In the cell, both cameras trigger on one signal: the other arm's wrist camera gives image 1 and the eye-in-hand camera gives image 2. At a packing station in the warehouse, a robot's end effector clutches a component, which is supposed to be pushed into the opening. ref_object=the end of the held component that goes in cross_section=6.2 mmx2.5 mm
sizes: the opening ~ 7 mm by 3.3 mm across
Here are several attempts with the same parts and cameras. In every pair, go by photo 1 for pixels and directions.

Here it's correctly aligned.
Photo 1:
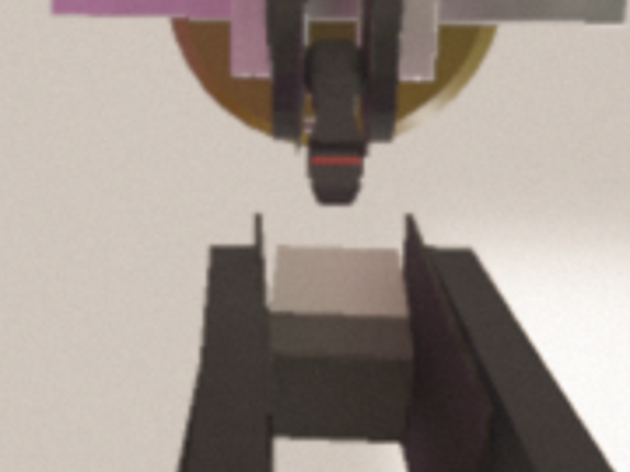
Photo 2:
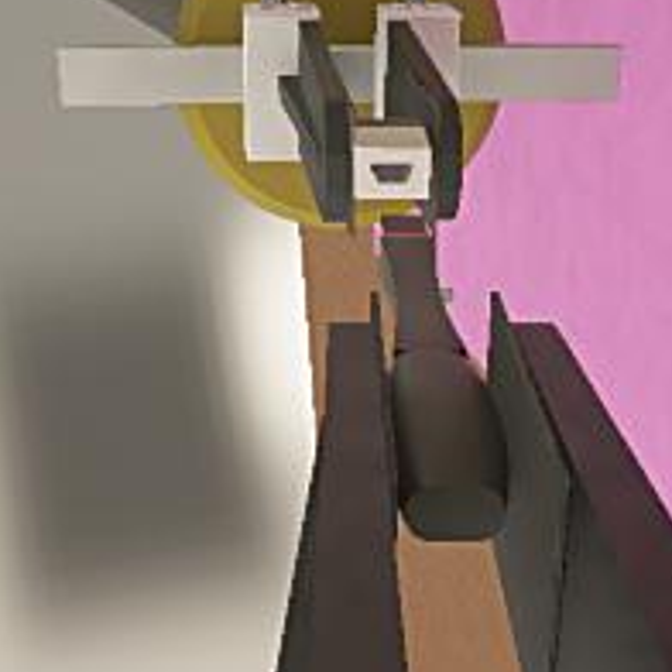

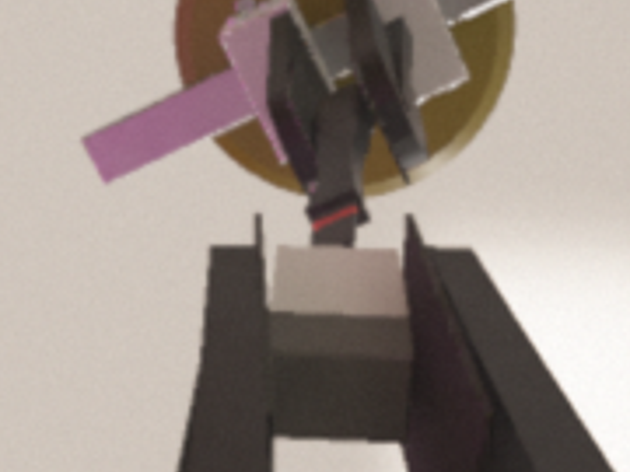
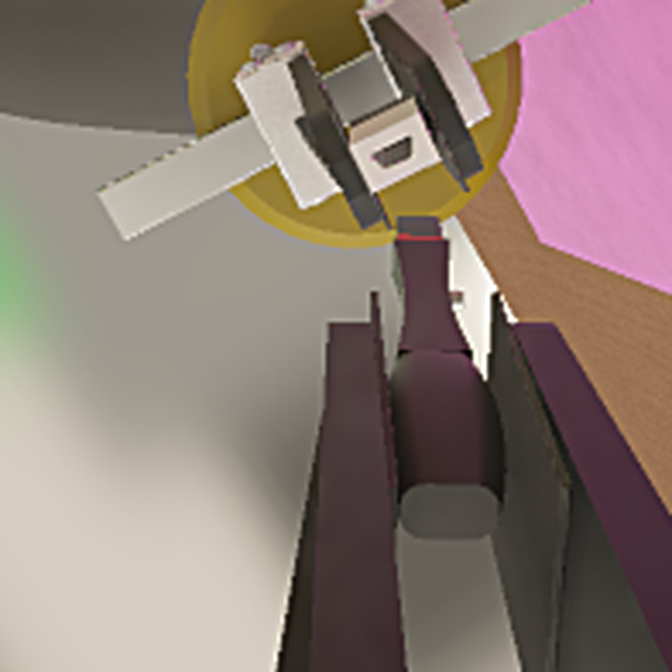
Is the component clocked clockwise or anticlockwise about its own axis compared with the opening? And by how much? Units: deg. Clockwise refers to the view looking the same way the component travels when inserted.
26.9° clockwise
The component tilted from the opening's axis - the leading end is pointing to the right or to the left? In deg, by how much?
1.5° left
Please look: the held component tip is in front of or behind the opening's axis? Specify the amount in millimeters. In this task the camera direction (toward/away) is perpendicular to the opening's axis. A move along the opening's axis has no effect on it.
6 mm behind
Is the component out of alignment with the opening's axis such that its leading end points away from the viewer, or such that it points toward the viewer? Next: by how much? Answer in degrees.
1.3° toward

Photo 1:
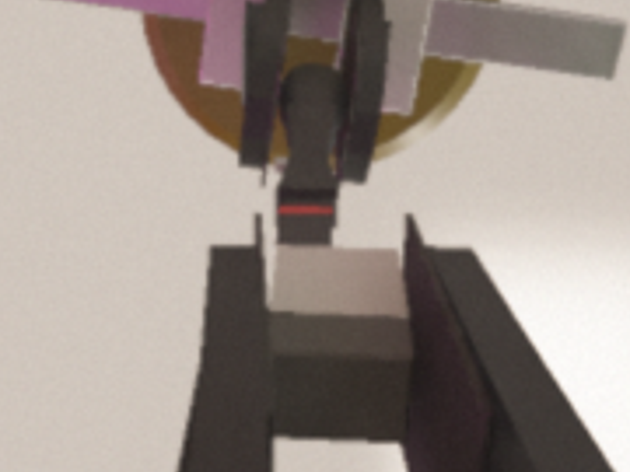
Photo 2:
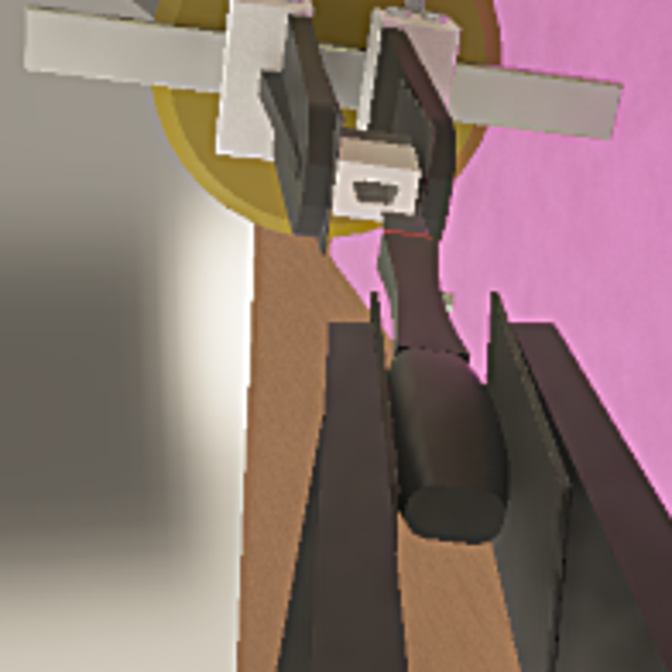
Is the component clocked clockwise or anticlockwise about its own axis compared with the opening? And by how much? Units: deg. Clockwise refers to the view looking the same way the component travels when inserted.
0.5° clockwise
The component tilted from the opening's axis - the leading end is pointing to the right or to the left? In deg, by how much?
0.0°
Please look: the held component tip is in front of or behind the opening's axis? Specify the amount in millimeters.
1 mm behind
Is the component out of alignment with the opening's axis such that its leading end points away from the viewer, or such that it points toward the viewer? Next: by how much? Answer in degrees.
0.0°
